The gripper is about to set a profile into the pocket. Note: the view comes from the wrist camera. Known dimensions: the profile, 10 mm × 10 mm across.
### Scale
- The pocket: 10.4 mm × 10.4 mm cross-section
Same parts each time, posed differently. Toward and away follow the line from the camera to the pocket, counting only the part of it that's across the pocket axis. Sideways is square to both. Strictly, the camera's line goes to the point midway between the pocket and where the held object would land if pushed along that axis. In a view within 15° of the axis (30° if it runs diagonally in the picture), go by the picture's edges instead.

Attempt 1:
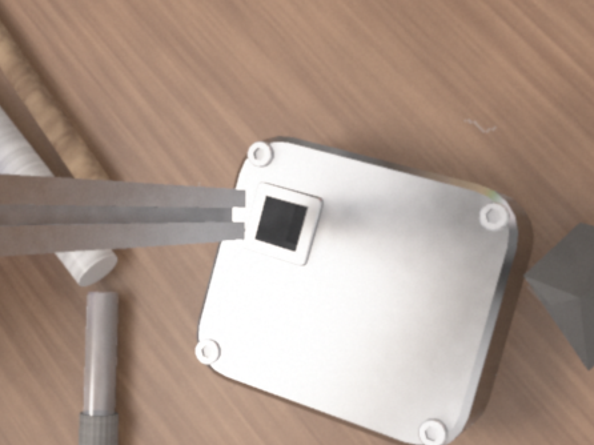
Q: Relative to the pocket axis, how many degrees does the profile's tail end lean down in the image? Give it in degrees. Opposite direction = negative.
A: 2
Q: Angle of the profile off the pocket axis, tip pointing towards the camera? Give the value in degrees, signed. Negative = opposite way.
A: -2
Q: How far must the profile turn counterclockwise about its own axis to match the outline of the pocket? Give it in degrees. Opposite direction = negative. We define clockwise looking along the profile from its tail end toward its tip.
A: -14
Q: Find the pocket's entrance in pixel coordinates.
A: (280, 223)
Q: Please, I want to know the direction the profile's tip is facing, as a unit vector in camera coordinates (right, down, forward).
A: [0.38, 0.00, 0.93]

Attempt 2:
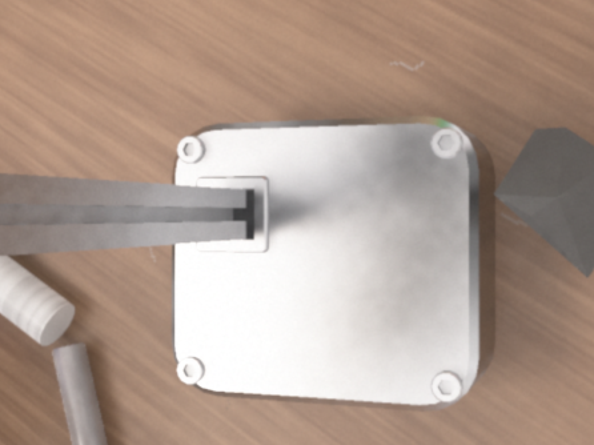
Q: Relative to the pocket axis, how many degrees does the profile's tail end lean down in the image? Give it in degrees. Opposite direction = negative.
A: 0
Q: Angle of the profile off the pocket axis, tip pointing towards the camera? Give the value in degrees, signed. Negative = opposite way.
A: 0
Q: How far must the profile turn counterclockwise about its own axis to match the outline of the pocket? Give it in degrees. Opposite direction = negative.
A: 0
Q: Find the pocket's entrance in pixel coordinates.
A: (230, 214)
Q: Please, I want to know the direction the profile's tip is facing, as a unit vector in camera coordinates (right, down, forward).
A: [0.38, 0.00, 0.93]

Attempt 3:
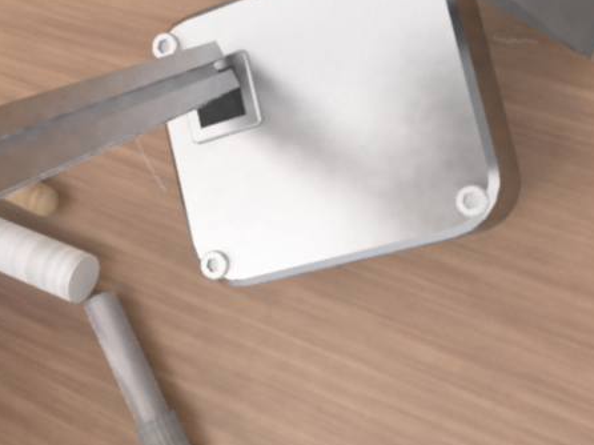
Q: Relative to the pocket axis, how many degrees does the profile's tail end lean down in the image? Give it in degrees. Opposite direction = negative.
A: 13
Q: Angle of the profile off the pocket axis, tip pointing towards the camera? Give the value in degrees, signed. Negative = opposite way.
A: -8
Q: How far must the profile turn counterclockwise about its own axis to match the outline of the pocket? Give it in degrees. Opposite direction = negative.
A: -10
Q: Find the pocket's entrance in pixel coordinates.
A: (217, 96)
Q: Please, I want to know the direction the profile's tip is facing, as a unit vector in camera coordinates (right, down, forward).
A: [0.35, -0.27, 0.90]

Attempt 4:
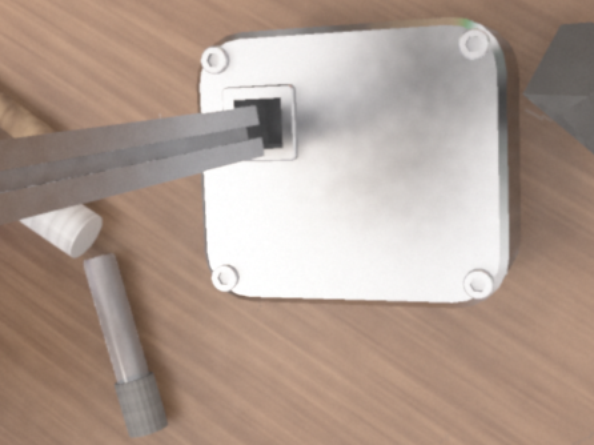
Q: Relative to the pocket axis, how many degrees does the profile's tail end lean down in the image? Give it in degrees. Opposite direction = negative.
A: 1
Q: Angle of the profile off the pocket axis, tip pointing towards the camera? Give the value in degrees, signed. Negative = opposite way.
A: 3
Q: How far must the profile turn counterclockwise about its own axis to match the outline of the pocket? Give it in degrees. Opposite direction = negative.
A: -8
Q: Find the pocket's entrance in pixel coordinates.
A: (257, 123)
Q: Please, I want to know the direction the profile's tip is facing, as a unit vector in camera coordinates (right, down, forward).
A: [0.40, -0.15, 0.90]

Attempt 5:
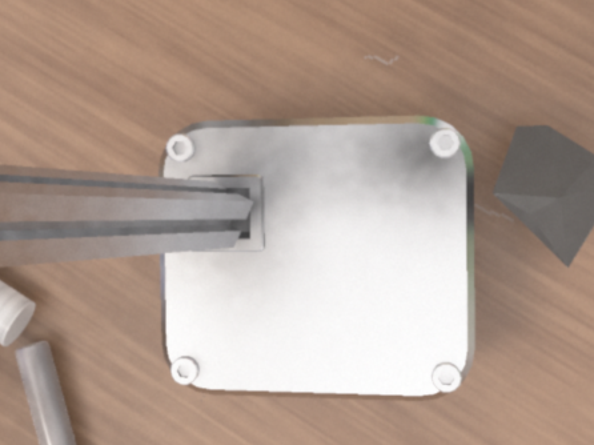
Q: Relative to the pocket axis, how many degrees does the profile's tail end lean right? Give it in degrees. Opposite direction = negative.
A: -11
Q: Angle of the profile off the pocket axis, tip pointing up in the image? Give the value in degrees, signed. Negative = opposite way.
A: -3
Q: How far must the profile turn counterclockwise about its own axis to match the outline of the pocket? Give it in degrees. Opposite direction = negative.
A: 25
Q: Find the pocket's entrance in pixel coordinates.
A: (224, 213)
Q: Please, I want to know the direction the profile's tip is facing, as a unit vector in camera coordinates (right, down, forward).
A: [0.38, 0.00, 0.93]

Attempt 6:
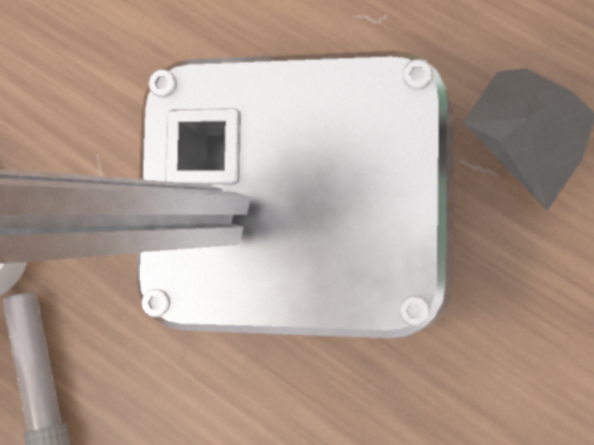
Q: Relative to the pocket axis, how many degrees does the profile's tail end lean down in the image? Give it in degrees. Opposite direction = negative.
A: 6
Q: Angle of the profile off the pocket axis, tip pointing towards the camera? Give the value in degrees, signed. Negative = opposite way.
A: 4
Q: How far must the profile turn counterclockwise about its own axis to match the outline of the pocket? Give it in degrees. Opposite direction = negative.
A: 15
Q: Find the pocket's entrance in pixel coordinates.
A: (201, 145)
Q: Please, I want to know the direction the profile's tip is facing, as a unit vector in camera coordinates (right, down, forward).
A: [0.38, 0.00, 0.93]

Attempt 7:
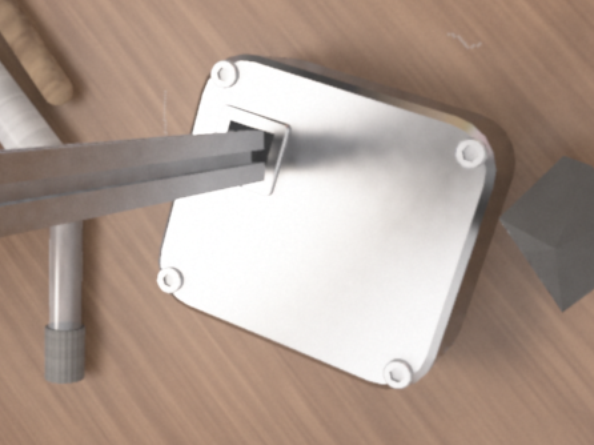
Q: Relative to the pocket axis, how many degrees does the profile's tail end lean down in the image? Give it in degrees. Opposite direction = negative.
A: 0
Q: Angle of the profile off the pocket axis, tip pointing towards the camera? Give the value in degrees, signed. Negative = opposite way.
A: 0
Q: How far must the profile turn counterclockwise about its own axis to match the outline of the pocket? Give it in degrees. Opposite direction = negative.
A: -19
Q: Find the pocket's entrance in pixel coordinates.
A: (245, 150)
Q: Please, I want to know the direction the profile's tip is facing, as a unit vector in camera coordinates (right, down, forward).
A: [0.41, -0.11, 0.90]
